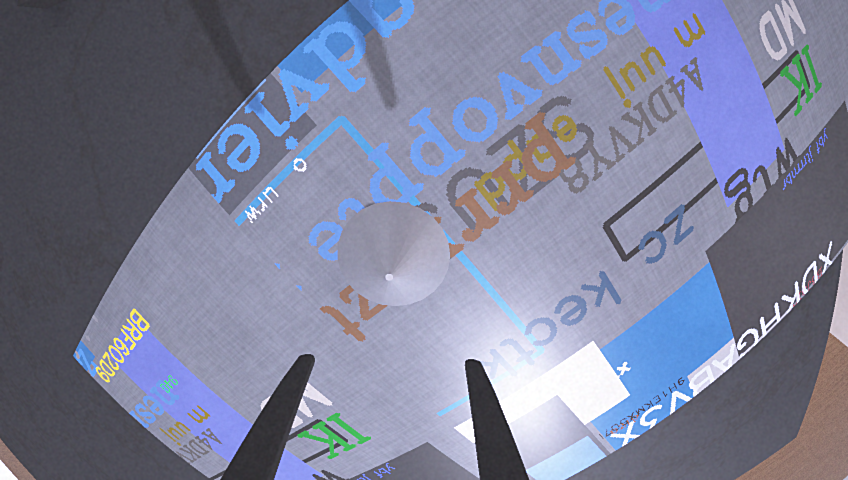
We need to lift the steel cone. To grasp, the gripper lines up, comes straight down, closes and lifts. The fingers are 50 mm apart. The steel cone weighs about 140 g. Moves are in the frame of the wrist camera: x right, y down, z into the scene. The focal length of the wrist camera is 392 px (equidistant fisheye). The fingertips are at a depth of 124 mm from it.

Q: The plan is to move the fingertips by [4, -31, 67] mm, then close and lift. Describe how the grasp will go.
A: A finger hits the steel cone on the way in.
